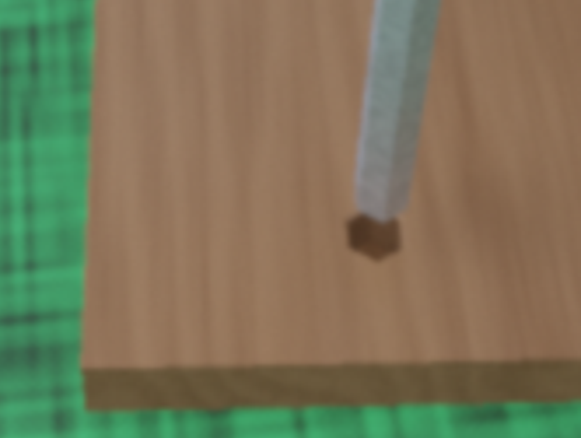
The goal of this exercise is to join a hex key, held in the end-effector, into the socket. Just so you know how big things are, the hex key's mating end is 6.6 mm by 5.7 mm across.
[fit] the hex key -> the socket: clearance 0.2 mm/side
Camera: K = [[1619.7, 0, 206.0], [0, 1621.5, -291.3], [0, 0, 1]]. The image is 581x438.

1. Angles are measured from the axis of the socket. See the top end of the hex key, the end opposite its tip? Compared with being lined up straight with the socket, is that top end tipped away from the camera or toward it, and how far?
Toward the camera, 2.2 degrees.
